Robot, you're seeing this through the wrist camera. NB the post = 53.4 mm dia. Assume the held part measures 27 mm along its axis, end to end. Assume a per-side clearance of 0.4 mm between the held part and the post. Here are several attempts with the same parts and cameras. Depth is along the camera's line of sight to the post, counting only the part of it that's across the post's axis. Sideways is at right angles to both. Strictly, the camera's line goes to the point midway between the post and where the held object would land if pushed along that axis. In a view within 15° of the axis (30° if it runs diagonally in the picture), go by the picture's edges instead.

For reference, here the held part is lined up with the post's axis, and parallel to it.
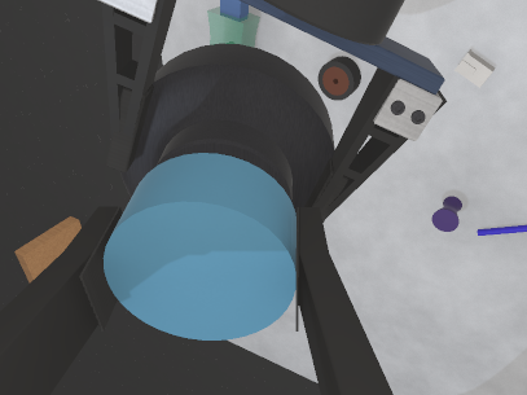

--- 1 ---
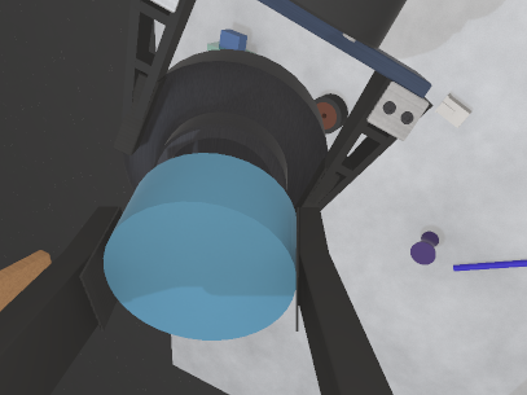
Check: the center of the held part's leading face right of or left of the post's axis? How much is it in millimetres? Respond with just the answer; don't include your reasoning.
Right, 2 mm
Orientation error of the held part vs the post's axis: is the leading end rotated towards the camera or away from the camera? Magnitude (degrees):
Towards, 6 degrees
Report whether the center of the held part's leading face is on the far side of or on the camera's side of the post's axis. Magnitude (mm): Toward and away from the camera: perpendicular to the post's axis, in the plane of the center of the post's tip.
Far side, 1 mm
